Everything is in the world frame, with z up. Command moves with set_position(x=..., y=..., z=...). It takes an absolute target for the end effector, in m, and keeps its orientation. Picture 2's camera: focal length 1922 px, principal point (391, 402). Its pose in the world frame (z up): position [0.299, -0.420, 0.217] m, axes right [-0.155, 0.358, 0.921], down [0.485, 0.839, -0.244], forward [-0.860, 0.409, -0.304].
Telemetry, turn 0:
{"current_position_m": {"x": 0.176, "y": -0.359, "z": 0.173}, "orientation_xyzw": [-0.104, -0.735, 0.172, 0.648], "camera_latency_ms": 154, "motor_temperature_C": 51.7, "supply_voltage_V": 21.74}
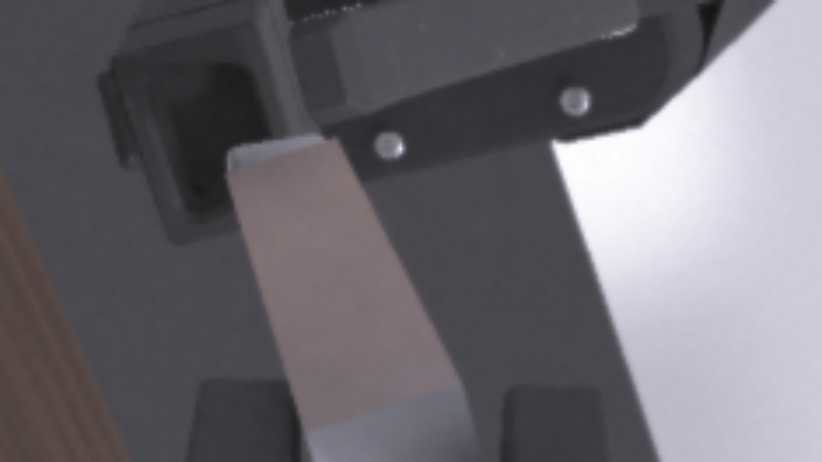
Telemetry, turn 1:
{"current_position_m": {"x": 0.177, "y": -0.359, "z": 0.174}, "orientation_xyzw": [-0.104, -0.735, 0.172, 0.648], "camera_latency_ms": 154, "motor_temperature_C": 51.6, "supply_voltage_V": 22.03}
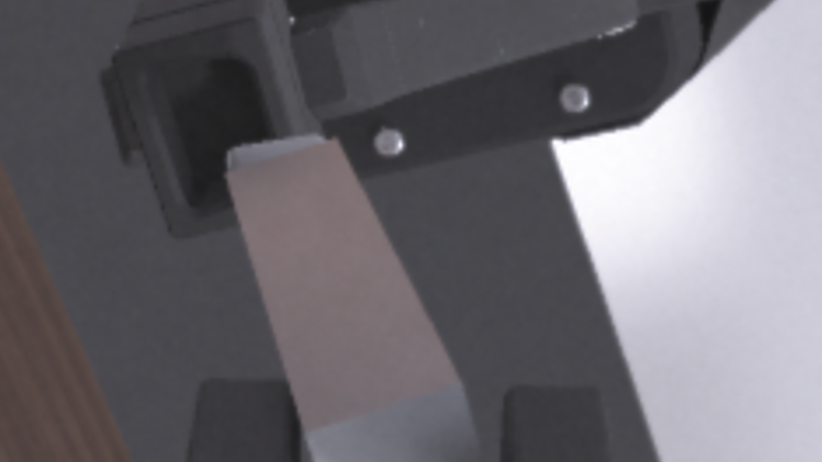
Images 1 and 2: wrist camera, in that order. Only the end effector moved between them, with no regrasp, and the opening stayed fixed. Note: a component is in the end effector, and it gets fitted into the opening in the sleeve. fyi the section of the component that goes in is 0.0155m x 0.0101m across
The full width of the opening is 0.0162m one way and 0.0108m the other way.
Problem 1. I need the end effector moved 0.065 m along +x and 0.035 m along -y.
set_position(x=0.242, y=-0.394, z=0.174)
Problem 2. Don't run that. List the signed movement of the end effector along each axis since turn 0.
{"x": 0.001, "y": 0.000, "z": 0.001}
